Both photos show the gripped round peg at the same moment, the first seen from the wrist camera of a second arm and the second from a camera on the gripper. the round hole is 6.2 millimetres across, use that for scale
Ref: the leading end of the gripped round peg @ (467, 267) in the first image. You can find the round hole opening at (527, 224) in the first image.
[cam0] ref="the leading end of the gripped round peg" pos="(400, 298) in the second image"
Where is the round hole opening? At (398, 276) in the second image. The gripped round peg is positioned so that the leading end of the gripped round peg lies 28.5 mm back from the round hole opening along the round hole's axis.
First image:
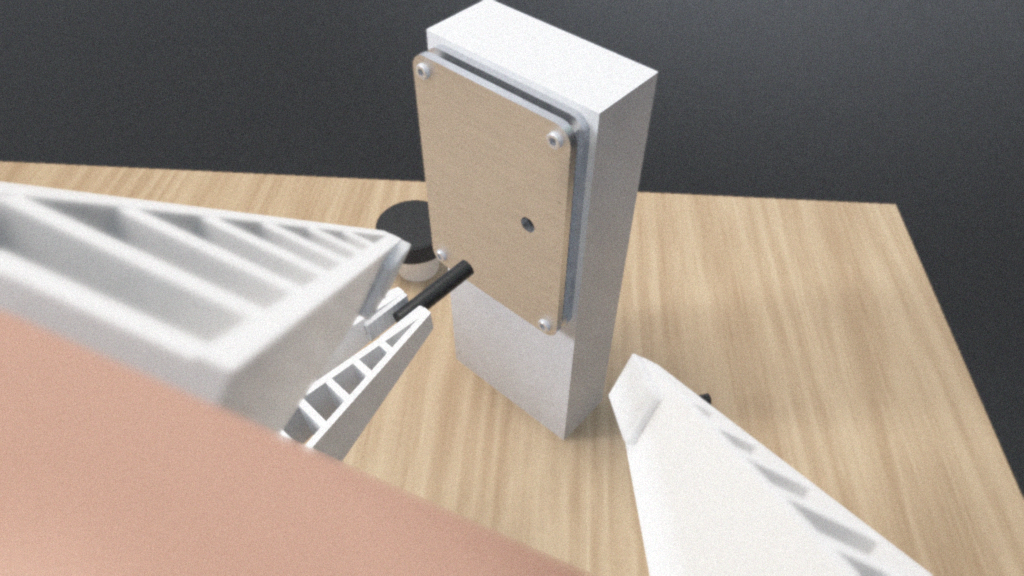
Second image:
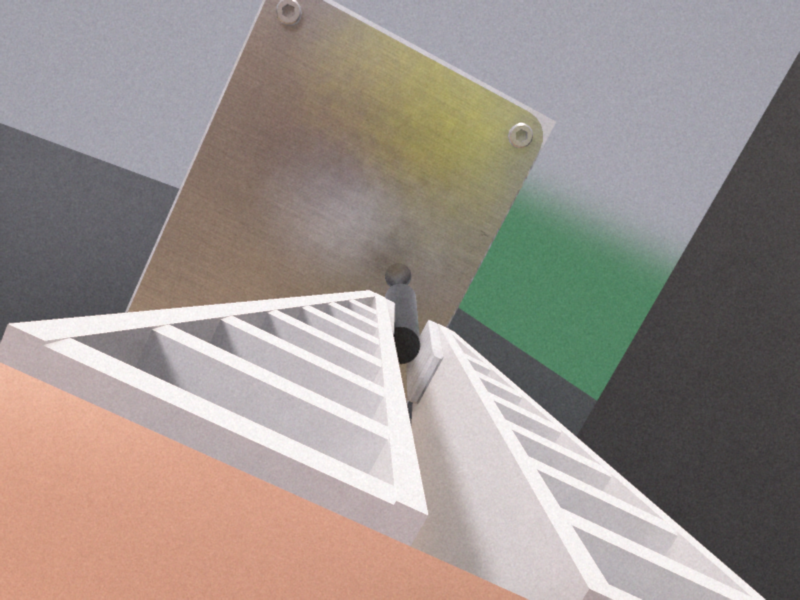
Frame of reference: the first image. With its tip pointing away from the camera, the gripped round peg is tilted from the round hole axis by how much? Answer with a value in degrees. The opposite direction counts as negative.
-4
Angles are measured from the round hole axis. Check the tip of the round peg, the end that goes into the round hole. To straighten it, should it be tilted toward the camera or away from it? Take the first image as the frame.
Away from it
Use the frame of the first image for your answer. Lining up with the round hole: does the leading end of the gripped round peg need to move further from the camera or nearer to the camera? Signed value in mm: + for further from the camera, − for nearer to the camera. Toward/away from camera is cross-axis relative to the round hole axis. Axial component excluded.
-0.5
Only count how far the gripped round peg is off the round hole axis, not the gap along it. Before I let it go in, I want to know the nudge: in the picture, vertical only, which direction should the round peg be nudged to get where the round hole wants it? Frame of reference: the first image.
Down
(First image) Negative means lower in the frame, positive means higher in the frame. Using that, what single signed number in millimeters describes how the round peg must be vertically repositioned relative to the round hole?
-1.0 mm
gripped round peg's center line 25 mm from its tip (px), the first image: (409, 312)
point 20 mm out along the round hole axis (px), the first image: (487, 255)
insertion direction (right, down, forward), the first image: [0.67, -0.55, 0.50]
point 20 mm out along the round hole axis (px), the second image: (402, 293)
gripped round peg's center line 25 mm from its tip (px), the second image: (400, 337)
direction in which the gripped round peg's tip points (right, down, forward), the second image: [0.00, -0.24, 0.97]
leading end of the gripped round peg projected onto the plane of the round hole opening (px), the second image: (394, 273)
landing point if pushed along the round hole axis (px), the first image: (525, 223)
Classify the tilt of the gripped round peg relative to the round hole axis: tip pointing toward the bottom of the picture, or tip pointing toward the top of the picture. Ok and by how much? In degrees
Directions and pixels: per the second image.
up, 2°
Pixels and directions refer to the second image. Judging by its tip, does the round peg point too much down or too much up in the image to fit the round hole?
up
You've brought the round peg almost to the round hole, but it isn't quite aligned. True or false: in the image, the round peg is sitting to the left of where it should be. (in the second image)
True
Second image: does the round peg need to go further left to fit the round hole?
no
